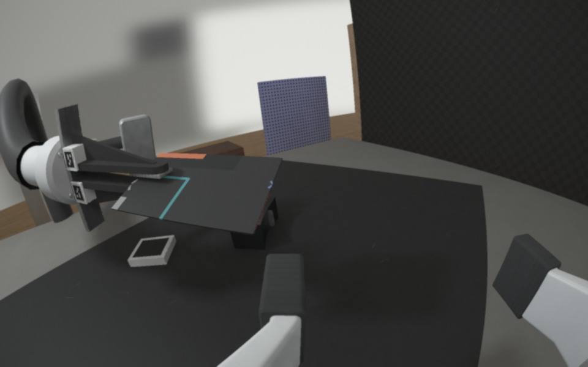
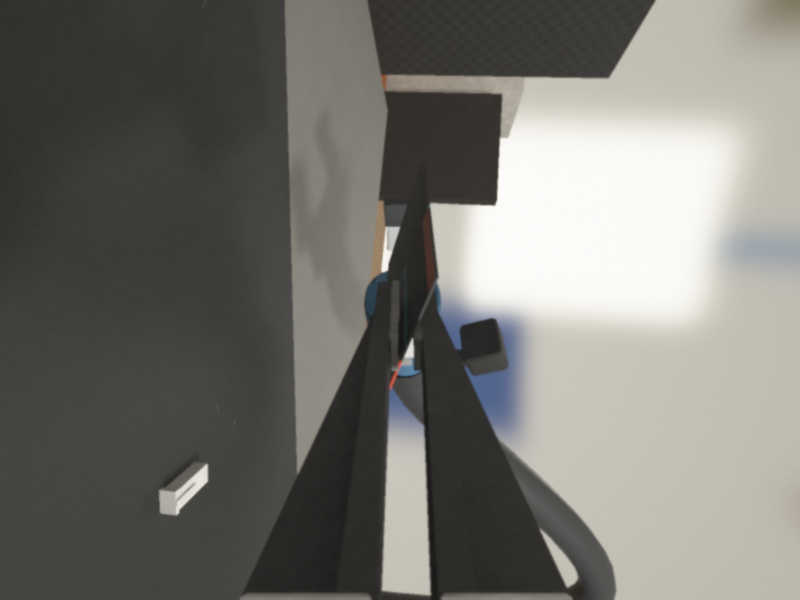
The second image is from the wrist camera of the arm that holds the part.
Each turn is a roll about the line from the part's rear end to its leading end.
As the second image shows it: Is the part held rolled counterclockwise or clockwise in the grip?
Clockwise

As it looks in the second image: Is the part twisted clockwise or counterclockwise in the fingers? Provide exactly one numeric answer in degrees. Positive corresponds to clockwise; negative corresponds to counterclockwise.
17

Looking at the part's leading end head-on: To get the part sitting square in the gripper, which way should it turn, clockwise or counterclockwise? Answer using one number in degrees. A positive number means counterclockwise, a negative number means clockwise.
-17
